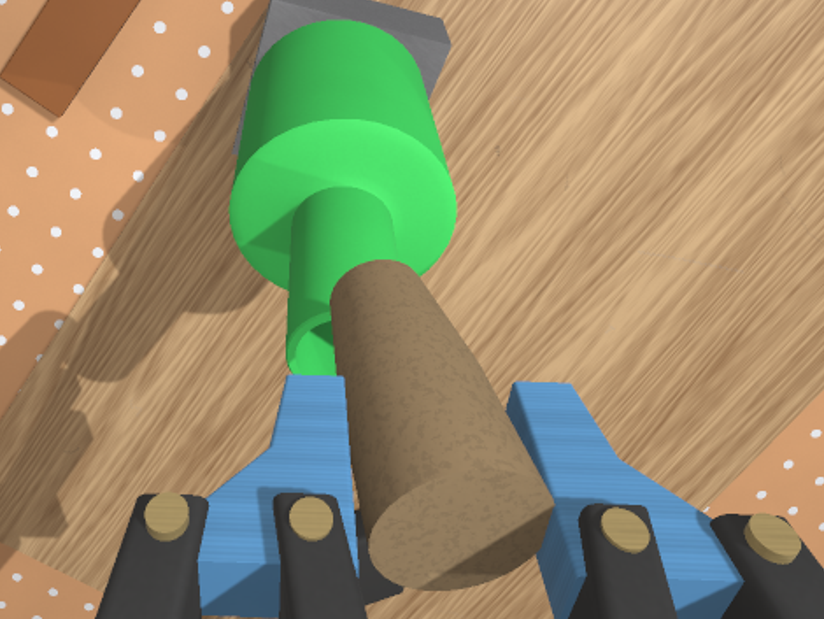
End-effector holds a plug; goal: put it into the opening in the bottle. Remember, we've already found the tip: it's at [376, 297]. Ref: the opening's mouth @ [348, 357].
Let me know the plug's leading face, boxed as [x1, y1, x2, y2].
[330, 259, 422, 334]
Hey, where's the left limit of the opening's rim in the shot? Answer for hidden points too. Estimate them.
[295, 359]
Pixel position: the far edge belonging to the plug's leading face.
[378, 333]
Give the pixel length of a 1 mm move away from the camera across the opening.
3.5
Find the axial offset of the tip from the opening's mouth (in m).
0.0132
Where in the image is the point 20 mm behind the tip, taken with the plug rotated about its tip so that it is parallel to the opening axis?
[386, 398]
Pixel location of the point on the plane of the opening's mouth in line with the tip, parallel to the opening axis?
[371, 246]
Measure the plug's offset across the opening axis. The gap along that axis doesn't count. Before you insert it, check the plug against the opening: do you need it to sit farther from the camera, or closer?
Farther
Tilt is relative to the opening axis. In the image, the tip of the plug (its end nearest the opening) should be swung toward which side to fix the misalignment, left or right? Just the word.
right
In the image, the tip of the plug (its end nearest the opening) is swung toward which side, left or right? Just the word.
left
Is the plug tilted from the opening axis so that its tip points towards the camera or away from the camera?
Away
